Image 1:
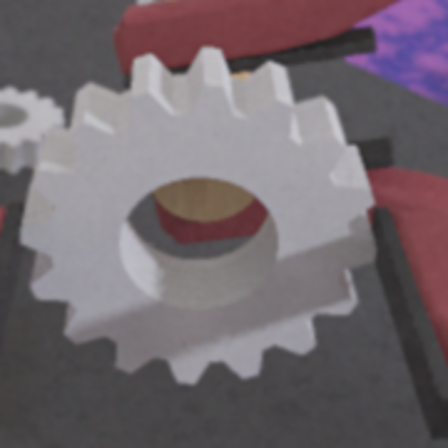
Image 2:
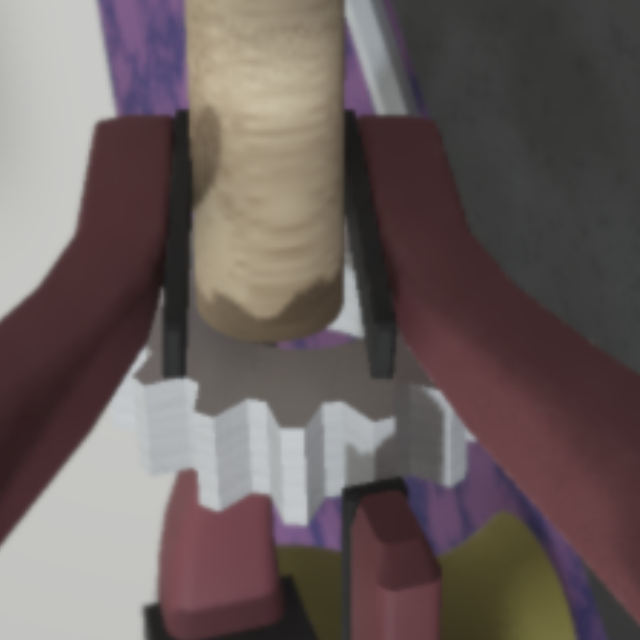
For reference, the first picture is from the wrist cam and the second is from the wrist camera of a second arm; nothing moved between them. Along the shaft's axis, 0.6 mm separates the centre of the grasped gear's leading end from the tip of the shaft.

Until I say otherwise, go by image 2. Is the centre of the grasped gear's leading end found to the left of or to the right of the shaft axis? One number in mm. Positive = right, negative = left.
3.0
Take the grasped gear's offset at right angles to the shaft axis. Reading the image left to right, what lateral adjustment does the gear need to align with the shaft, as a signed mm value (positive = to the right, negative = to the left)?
-3.0 mm
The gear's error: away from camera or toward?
Away from the camera.
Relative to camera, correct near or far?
Near
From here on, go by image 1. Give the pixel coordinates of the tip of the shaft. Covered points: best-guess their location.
[205, 170]
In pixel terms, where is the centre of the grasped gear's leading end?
[197, 199]
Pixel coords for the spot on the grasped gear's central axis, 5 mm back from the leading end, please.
[198, 224]
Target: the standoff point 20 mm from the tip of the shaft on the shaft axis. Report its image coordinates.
[212, 273]
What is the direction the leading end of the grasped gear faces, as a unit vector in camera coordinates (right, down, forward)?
[-0.01, -0.43, 0.90]
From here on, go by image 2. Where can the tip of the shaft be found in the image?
[270, 299]
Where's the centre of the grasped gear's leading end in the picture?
[303, 294]
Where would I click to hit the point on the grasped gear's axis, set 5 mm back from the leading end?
[305, 341]
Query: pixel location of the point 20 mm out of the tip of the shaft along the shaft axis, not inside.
[273, 483]
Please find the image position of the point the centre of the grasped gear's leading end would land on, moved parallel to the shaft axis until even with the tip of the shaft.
[303, 288]
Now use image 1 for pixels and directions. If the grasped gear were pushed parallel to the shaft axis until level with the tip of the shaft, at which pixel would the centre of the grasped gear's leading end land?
[197, 196]
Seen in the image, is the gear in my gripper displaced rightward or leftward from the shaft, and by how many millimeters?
Leftward, 1.1 mm
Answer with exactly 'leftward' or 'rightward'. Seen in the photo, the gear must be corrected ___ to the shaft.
rightward
